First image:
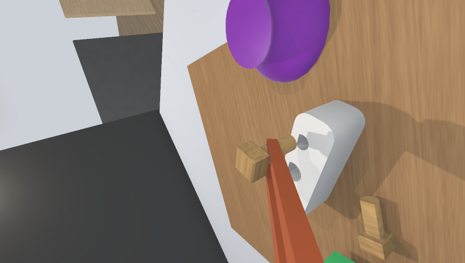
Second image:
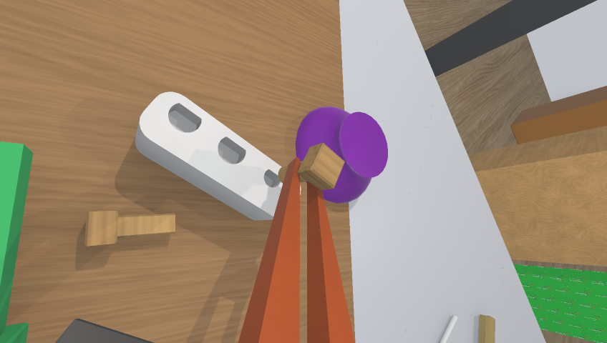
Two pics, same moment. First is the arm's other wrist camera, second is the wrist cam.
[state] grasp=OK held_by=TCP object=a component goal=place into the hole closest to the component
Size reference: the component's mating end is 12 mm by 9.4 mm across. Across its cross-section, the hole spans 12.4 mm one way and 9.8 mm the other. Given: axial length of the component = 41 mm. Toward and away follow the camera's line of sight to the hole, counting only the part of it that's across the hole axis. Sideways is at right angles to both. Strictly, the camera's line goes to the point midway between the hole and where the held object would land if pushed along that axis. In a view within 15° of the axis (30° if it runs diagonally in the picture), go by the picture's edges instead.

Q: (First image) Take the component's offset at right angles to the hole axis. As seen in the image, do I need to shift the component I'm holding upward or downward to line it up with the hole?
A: downward

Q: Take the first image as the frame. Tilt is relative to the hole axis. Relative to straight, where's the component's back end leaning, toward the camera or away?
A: It's leaning toward the camera.
